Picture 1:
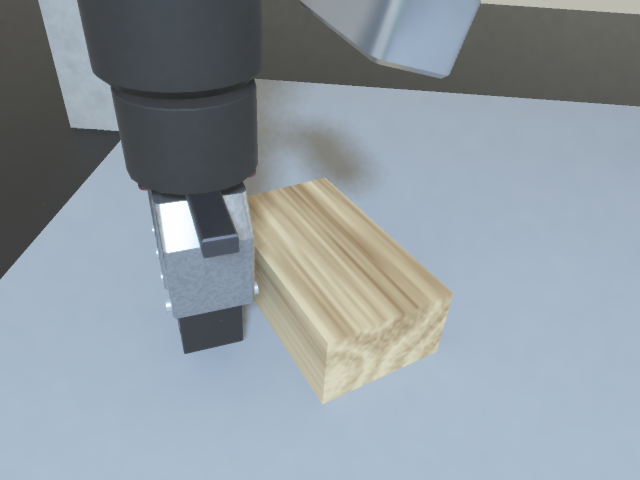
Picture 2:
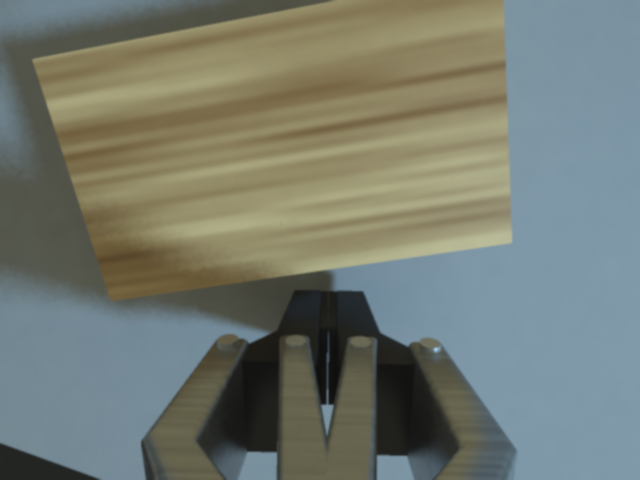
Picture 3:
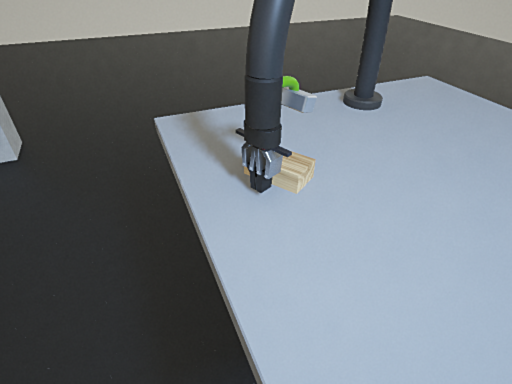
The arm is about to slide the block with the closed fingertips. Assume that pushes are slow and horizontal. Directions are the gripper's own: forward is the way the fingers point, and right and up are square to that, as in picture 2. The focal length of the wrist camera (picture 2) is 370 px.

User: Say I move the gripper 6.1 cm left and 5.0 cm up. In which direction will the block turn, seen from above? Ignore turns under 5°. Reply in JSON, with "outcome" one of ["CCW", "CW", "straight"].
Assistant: {"outcome": "CW"}

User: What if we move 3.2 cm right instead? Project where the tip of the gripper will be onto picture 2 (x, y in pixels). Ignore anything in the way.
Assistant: [427, 325]

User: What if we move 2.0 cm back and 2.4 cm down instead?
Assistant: [327, 431]

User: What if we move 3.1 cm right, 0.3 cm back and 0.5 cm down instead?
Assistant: [425, 345]

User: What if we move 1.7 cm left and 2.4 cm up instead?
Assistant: [273, 253]
